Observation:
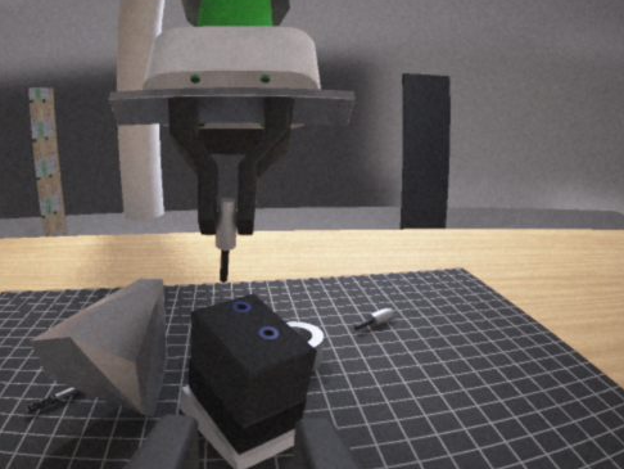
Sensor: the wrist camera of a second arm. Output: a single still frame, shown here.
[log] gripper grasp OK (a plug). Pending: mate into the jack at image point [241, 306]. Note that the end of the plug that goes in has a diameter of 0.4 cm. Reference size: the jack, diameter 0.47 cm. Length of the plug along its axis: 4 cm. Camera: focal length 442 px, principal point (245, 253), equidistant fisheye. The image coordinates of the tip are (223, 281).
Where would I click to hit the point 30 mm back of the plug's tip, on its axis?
(226, 220)
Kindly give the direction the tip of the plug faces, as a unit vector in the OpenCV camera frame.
[-0.07, 0.90, 0.43]
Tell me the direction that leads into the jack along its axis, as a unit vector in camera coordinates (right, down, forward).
[-0.08, 0.88, 0.47]
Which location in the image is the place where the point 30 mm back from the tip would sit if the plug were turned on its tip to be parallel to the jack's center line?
(227, 221)
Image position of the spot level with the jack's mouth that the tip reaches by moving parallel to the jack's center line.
(222, 296)
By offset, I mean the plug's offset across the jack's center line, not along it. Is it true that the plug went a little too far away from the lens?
Yes
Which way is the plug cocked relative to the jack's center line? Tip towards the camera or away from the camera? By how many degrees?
towards, 2 deg
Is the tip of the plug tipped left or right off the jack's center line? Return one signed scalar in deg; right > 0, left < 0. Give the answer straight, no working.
1
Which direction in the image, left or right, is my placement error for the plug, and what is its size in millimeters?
Left, 9.4 mm
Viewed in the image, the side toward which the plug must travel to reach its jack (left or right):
Right
